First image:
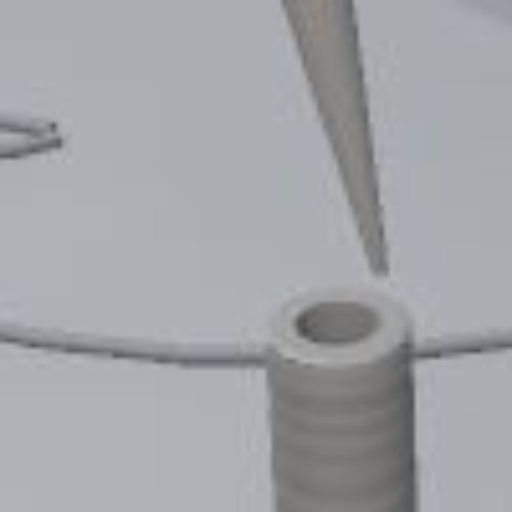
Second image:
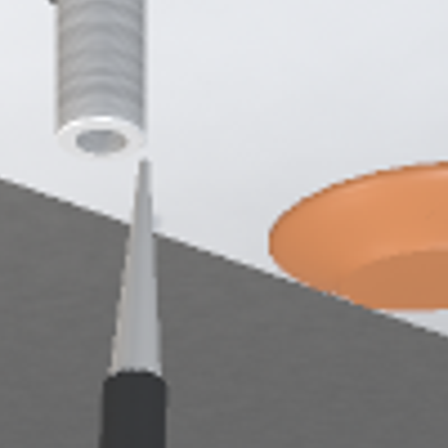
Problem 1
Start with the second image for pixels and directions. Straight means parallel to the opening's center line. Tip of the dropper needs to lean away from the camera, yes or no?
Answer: No
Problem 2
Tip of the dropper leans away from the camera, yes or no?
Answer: Yes
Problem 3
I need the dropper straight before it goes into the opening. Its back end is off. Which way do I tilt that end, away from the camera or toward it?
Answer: Away from the camera.
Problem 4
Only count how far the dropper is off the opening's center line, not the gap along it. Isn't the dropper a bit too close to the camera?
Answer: No
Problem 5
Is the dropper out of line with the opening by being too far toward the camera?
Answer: No
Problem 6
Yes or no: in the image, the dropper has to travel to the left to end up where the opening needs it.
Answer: Yes
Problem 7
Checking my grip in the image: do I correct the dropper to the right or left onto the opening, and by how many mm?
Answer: Left, 6.2 mm
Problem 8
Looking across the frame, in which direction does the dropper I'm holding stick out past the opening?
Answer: To the right.
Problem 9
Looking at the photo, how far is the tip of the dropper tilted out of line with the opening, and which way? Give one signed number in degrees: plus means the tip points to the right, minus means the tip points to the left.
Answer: 3°
